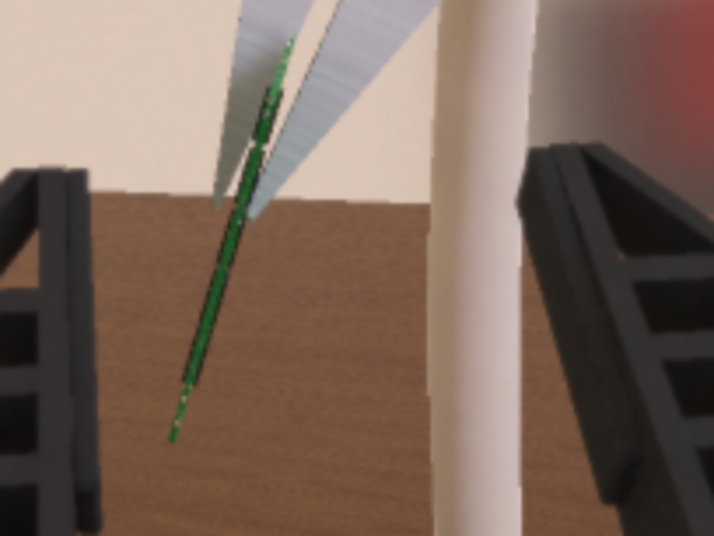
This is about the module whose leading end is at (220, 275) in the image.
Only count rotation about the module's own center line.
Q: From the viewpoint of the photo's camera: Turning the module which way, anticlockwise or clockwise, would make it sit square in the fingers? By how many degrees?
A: clockwise, 8.0°
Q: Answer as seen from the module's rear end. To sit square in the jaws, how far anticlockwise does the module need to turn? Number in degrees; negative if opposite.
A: +8.0
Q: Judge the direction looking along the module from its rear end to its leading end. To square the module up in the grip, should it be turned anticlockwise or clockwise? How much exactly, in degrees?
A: anticlockwise, 8.0°
